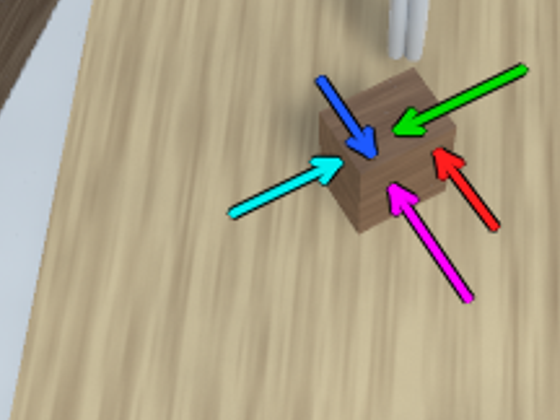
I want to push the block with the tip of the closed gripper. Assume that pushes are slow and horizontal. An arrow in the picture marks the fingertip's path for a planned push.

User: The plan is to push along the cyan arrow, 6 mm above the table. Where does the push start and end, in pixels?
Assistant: From [232, 213] to [337, 162]

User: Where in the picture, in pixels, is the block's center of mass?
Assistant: [385, 153]

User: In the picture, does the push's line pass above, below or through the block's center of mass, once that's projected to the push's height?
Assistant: Above it

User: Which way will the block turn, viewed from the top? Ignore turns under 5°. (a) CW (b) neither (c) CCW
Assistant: a
